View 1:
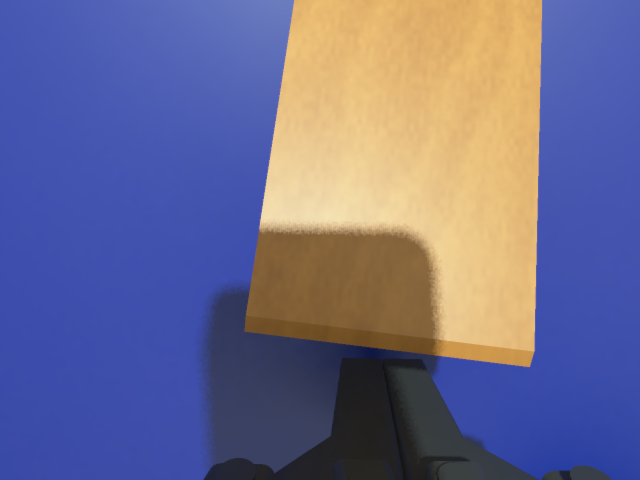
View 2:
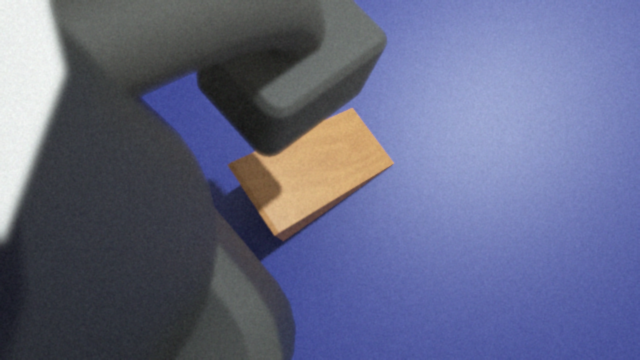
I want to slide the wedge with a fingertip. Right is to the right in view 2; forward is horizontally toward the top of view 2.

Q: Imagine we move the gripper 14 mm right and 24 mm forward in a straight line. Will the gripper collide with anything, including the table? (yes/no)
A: yes
